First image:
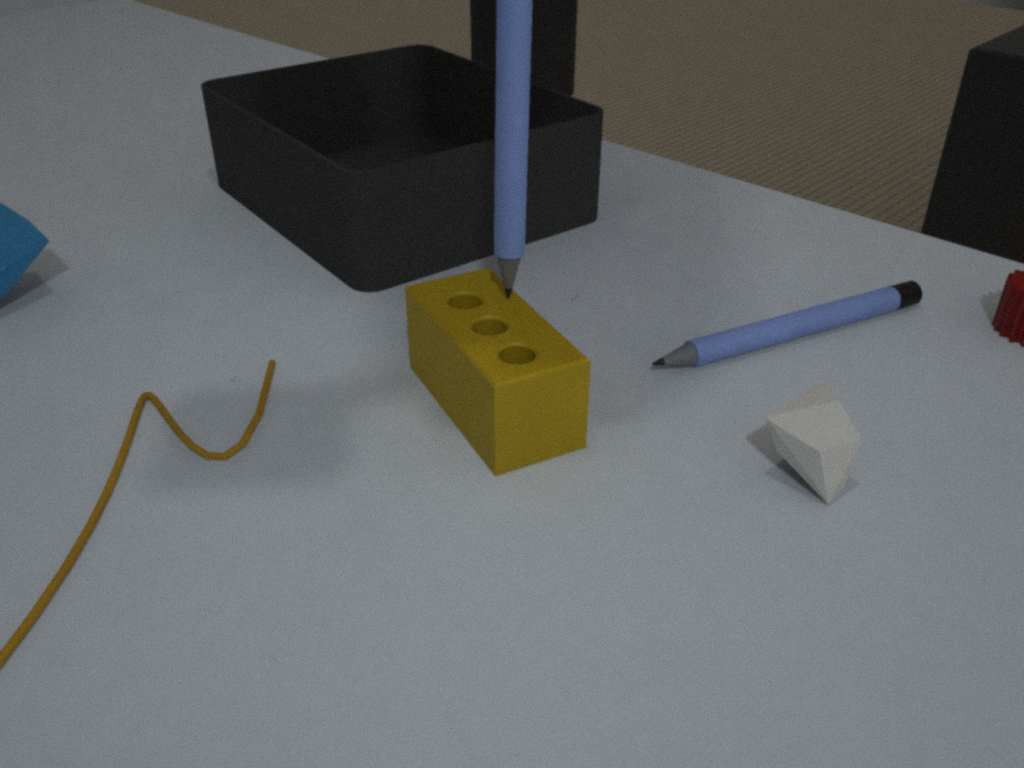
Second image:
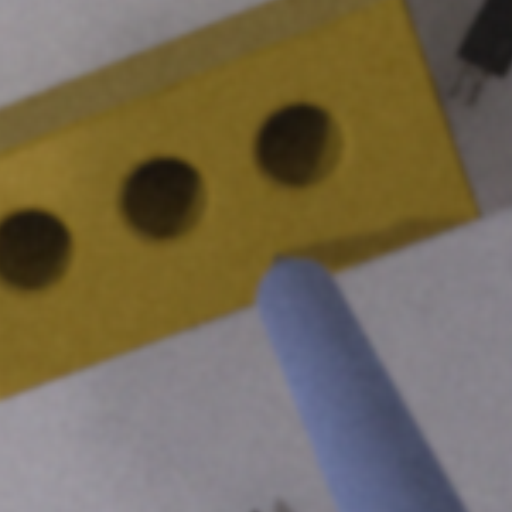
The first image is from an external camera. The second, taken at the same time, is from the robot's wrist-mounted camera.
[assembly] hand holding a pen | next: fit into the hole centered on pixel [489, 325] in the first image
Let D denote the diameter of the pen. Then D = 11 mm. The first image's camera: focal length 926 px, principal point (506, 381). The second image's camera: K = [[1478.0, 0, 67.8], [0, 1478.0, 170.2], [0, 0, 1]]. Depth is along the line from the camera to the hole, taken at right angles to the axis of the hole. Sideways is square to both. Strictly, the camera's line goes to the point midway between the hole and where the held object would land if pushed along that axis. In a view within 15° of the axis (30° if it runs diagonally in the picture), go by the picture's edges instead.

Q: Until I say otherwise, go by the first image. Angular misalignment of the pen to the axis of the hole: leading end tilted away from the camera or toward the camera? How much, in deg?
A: Toward, 1°
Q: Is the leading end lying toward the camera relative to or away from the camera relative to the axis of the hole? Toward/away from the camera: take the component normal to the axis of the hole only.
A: Away
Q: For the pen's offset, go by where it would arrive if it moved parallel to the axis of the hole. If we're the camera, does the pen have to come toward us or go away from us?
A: toward us
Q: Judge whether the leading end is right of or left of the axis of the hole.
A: Right
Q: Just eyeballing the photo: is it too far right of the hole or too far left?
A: It's too far right.
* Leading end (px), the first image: (508, 297)
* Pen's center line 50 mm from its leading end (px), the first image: (511, 164)
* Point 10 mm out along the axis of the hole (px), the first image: (489, 300)
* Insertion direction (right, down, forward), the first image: [0.00, 0.84, 0.55]
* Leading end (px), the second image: (277, 256)
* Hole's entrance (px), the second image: (165, 199)
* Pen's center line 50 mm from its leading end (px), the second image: (344, 395)
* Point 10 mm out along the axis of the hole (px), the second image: (170, 218)
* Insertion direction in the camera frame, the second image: [0.00, -0.24, 0.97]
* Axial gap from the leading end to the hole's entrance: 2.1 mm
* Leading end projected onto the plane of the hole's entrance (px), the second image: (275, 252)
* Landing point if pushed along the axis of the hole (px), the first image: (508, 302)
